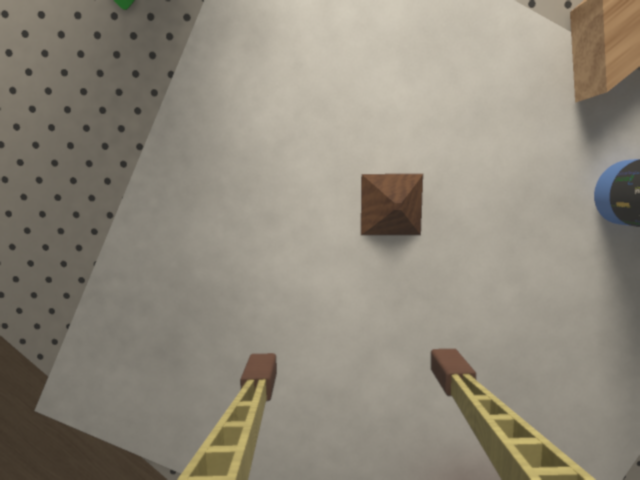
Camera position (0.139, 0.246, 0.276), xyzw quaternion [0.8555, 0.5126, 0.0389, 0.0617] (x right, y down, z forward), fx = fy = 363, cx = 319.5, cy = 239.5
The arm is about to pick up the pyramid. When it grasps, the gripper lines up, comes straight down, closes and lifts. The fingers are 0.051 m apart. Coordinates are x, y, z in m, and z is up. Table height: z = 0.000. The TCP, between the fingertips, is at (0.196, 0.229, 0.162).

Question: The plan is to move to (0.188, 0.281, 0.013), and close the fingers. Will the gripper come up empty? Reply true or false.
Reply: true

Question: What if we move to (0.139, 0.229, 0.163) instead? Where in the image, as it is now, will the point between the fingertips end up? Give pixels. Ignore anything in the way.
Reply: (269, 210)

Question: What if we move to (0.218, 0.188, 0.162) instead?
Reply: (277, 468)

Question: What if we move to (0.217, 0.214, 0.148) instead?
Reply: (340, 408)

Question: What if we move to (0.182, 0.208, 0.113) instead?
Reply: (289, 306)

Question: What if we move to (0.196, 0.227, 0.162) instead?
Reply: (347, 364)

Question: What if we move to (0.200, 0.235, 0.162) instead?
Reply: (372, 364)

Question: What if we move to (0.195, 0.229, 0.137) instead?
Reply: (346, 329)
